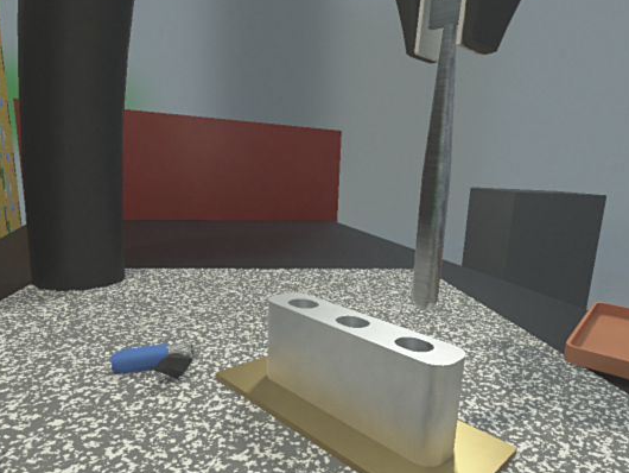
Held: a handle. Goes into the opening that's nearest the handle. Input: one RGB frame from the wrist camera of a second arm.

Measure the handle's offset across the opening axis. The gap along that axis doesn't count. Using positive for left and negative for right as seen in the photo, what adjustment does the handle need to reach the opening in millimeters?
+2.7 mm
